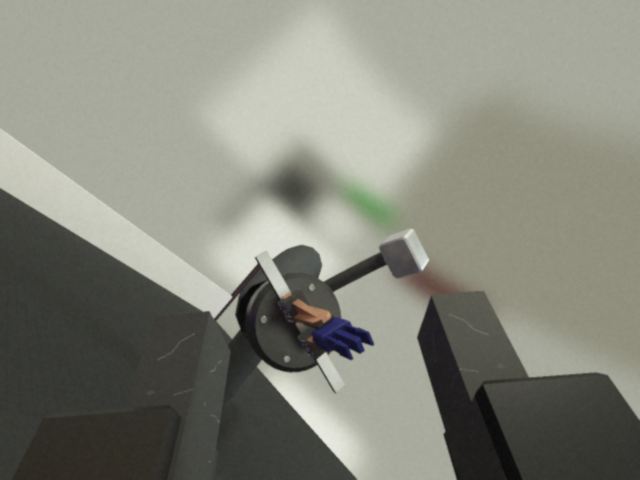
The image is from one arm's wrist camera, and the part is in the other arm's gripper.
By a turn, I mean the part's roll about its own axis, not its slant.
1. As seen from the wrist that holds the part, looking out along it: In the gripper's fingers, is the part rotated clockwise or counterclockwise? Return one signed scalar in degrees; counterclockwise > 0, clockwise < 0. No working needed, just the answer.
5
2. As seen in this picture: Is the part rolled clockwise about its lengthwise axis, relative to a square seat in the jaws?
Yes
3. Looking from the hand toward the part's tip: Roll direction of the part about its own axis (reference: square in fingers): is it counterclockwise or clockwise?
Counterclockwise
